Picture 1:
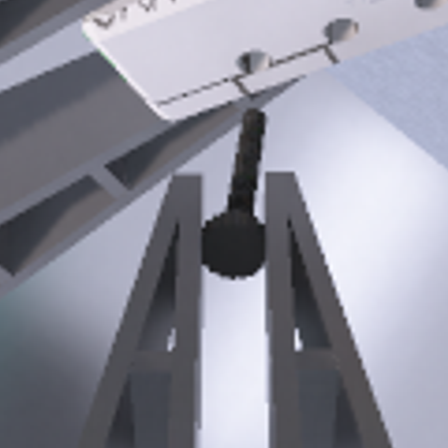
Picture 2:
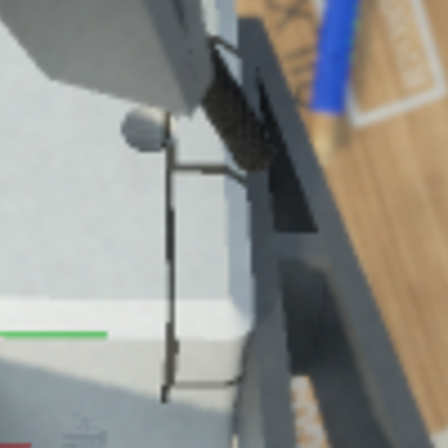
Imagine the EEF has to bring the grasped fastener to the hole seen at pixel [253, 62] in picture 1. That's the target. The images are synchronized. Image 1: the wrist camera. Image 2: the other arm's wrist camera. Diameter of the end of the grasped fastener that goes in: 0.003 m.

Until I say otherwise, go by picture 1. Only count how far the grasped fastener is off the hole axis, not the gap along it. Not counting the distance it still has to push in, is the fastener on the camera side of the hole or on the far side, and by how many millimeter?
On the far side, 8.1 mm.
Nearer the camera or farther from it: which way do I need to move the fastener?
Nearer the camera.
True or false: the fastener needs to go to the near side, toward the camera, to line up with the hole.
True
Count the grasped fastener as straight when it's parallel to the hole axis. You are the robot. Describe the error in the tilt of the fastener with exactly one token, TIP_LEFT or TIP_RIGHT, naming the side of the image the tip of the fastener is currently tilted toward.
TIP_RIGHT
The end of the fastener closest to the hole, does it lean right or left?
It leans right.
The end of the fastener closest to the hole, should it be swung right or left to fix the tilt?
It should be swung left.
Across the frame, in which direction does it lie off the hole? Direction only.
left
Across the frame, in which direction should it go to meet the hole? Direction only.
right
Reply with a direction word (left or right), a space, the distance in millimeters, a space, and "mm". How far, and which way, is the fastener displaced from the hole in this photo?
left 0.7 mm
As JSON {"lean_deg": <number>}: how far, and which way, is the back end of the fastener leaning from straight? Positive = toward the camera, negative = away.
{"lean_deg": 22}
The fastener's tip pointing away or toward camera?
away
